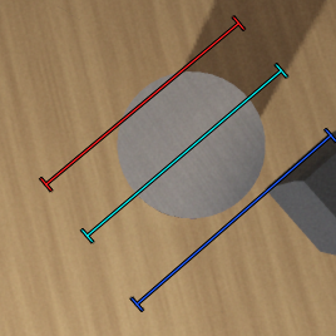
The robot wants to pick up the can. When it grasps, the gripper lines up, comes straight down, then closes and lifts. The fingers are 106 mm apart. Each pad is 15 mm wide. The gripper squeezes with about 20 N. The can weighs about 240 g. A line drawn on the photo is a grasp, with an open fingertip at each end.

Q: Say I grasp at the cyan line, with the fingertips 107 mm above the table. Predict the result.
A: It's held firmly, and lifts cleanly.
